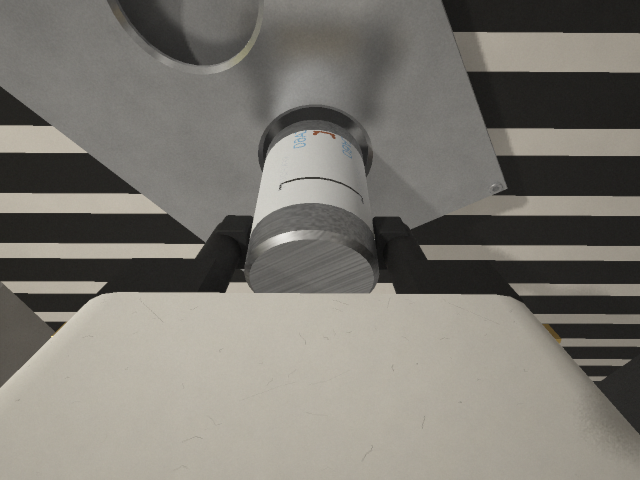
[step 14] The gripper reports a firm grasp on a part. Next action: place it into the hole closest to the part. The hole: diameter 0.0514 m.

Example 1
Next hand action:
It's lined up and straight, so slide it straight in.
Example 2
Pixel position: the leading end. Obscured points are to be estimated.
[314, 162]
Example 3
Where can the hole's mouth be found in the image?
[315, 159]
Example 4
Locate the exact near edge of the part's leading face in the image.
[315, 121]
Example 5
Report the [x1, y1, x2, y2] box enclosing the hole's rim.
[262, 109, 368, 200]
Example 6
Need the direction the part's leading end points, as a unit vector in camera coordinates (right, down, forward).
[0.00, -0.72, 0.69]
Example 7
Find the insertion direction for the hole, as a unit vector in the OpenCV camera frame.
[0.00, -0.72, 0.70]
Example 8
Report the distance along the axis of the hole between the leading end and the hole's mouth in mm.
2.5 mm
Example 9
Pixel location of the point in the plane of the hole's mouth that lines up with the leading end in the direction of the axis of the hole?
[314, 159]
